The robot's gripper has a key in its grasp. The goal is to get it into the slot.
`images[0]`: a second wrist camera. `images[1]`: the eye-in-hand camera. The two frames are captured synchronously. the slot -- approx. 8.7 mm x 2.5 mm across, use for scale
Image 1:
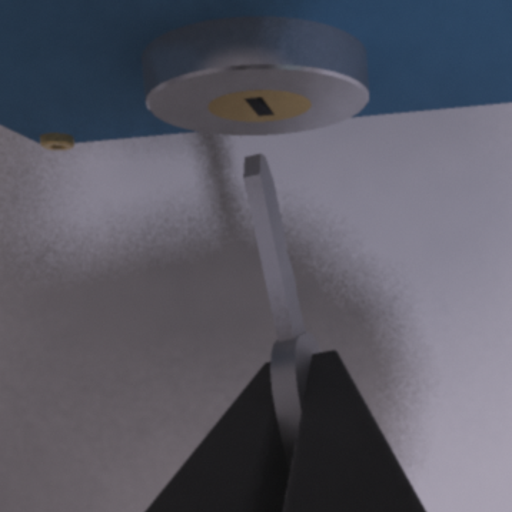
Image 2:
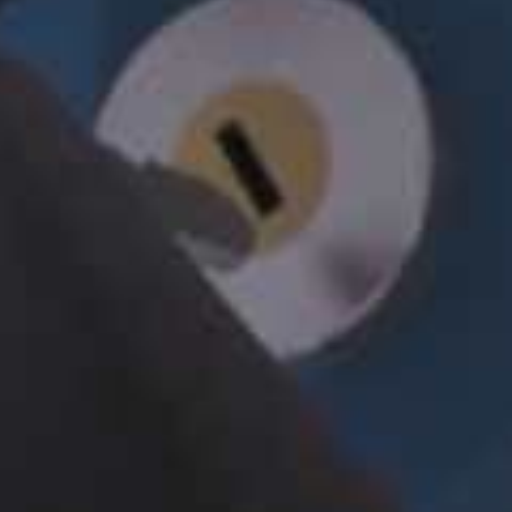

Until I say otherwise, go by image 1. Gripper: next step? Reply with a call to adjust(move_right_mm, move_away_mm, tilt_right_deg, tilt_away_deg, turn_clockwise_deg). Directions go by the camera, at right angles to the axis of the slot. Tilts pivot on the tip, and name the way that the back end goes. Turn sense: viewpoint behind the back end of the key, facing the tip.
adjust(1.2, 7.9, -8, -2, 2)
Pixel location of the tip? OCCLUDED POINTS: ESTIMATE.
x=255, y=156
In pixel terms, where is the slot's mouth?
x=260, y=106
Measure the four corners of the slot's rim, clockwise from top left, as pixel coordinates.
x=243, y=98, x=261, y=96, x=275, y=114, x=258, y=116
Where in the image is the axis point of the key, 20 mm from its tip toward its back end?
x=286, y=307
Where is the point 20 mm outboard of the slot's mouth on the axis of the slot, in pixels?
x=271, y=251
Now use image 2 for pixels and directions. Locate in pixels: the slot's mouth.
x=248, y=168
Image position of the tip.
x=239, y=229
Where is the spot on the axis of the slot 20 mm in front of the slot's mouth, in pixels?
x=121, y=105
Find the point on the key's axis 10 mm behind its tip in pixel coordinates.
x=157, y=202
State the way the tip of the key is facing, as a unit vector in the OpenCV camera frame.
[0.67, 0.31, 0.68]
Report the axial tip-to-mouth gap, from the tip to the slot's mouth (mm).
8.6
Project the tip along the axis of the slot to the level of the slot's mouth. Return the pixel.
x=290, y=253
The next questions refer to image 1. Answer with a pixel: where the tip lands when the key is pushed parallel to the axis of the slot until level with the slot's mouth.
x=249, y=88
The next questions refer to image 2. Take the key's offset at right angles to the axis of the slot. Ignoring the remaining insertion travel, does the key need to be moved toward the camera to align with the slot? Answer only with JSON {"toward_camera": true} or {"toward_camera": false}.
{"toward_camera": false}
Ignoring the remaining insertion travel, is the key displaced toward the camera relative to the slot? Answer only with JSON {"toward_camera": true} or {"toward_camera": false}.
{"toward_camera": true}
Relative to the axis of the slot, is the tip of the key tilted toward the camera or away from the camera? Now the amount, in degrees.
7 degrees toward
